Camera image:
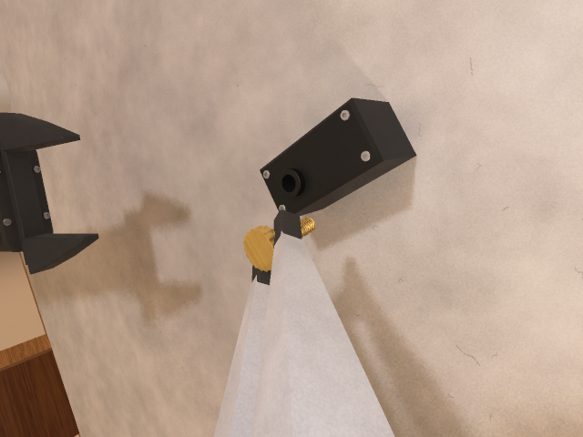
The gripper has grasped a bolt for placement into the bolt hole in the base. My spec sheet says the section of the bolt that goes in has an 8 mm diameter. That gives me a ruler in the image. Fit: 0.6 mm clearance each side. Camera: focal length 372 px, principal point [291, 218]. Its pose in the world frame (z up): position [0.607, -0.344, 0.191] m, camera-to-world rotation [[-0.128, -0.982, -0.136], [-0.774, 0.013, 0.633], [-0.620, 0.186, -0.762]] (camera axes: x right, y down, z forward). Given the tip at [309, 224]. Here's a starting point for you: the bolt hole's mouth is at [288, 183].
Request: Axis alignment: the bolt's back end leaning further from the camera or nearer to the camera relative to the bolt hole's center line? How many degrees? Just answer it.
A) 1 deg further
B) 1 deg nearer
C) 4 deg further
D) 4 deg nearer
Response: C
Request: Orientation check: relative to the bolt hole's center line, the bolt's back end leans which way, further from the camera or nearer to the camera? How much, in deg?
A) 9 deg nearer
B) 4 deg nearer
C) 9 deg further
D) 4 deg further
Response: D
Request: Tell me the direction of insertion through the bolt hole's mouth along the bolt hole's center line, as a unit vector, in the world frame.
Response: [0.00, 0.00, -1.00]
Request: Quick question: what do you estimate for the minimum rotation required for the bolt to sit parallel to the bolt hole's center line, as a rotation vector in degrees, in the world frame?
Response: [3, 7, 0]
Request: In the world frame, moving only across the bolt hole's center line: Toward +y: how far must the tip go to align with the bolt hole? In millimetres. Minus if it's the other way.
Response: 11.4
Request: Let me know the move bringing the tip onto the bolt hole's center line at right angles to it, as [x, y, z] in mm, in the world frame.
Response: [20.8, 11.4, 0.0]
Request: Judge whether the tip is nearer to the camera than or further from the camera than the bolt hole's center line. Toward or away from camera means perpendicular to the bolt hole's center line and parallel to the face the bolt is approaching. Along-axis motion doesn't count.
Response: Nearer
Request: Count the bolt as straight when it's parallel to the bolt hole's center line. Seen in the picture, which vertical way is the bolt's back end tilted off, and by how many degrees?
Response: Down, 6°
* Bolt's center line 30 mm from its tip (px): [267, 246]
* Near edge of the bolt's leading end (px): [315, 223]
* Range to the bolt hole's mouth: 18.9 cm
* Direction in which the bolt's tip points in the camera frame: [0.63, -0.30, 0.71]
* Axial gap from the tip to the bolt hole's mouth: 2.0 mm
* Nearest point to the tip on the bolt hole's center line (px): [286, 183]
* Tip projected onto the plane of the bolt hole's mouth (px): [311, 223]
